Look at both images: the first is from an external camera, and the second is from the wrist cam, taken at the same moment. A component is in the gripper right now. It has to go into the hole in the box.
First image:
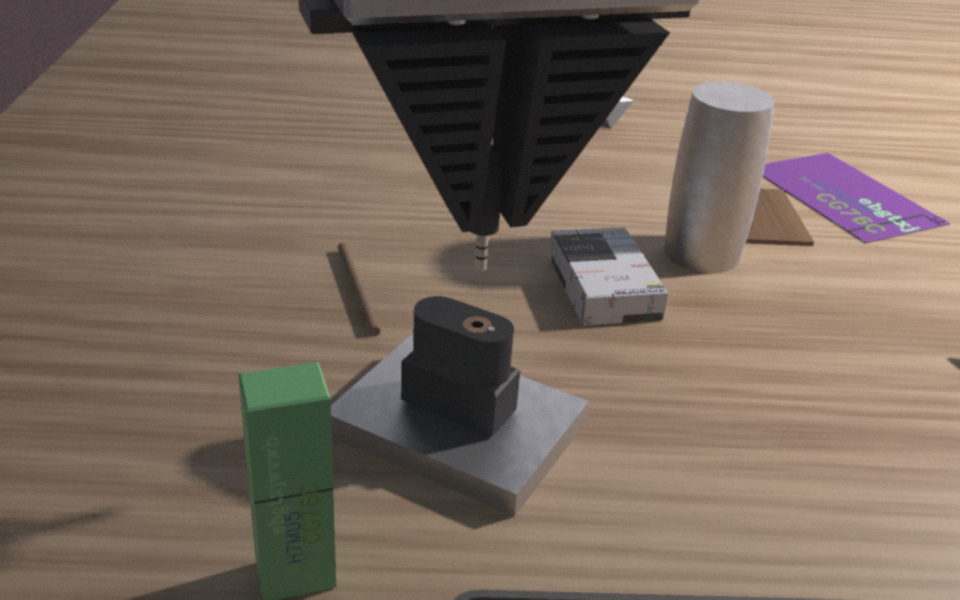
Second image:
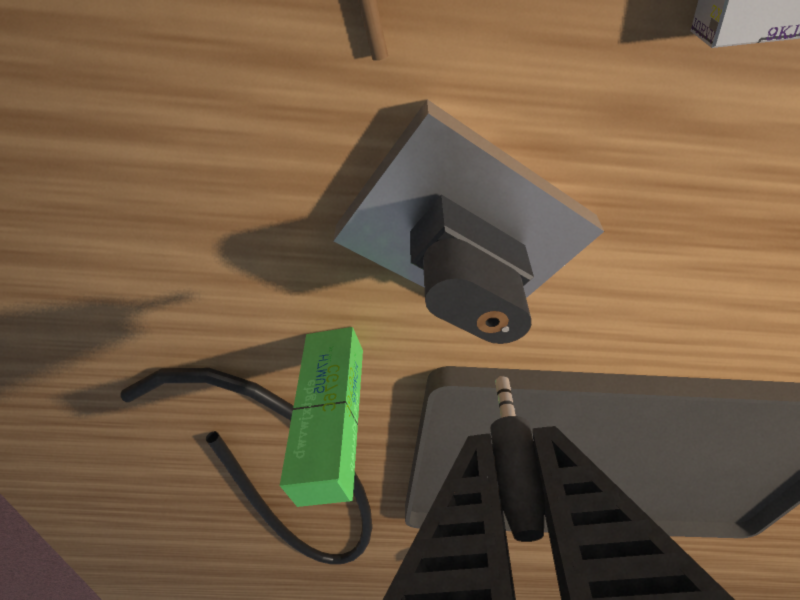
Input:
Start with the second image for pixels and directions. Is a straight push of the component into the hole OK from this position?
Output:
Yes. It's lined up and straight, so slide it straight in.
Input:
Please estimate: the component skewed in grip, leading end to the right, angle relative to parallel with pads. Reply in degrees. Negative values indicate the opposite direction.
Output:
0
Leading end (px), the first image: (480, 269)
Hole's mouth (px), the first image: (477, 324)
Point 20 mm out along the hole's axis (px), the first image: (480, 269)
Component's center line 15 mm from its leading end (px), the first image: (483, 225)
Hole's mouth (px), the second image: (492, 322)
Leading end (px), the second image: (501, 379)
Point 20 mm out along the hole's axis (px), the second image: (502, 378)
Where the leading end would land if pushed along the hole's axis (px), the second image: (491, 322)
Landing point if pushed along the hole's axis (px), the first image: (476, 324)
